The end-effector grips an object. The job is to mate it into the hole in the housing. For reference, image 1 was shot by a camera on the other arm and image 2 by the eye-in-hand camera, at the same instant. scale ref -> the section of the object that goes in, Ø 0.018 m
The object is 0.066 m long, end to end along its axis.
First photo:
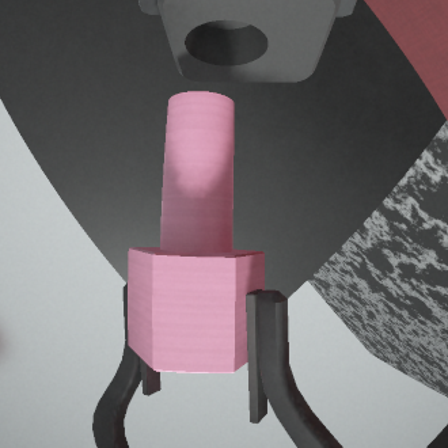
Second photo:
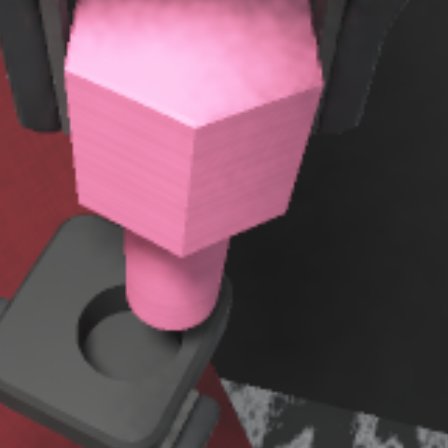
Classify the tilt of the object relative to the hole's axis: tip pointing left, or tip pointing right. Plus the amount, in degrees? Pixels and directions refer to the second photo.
1 degree left
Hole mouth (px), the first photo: (226, 45)
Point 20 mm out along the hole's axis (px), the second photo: (126, 287)
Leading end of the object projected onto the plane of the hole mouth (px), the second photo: (170, 321)
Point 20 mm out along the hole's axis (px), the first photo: (225, 112)
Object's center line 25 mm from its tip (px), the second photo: (178, 215)
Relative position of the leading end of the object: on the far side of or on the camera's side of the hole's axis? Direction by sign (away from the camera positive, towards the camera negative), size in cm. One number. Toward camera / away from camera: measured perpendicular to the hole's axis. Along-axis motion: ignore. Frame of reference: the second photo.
+0.21
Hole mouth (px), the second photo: (129, 331)
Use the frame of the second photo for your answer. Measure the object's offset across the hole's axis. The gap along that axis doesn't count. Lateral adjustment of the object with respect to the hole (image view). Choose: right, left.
Left
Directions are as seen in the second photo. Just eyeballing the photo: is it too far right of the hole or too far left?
It's too far right.
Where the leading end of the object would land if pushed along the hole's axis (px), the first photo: (203, 56)
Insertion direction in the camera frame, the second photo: [0.01, 0.38, 0.93]
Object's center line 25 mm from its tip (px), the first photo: (197, 197)
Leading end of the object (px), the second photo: (172, 289)
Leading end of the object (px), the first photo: (201, 104)
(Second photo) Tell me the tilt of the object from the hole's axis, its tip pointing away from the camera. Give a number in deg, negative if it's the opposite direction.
-2
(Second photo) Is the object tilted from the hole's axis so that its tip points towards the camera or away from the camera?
Towards
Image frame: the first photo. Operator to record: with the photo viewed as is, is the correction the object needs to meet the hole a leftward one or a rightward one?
Rightward
